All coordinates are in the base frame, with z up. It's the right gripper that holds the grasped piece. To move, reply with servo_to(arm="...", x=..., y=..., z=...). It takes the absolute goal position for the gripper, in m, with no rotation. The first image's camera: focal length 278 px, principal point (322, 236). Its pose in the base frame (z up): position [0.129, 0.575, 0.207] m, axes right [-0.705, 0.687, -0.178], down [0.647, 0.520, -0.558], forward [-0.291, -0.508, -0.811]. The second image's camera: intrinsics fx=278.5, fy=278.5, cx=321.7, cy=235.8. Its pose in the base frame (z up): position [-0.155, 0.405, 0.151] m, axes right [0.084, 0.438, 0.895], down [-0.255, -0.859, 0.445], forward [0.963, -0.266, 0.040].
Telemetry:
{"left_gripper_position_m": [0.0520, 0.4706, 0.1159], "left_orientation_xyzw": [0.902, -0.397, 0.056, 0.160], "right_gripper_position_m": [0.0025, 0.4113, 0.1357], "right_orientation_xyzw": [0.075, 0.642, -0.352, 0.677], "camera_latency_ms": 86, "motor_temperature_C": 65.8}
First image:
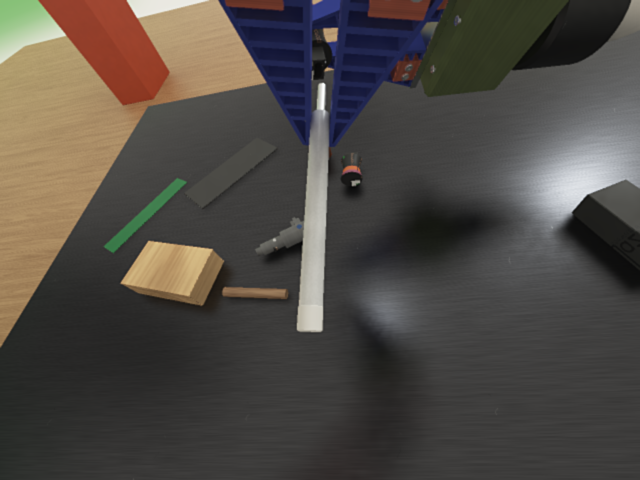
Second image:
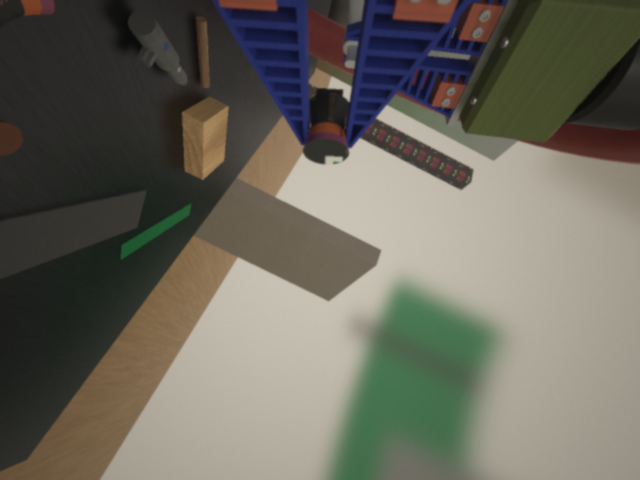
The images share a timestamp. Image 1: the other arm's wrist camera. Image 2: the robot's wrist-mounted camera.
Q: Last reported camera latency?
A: 86 ms
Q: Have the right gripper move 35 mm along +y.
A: servo_to(arm="right", x=0.0025, y=0.4463, z=0.1357)
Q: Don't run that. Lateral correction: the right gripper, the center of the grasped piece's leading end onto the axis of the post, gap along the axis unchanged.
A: servo_to(arm="right", x=0.0010, y=0.4173, z=0.1461)
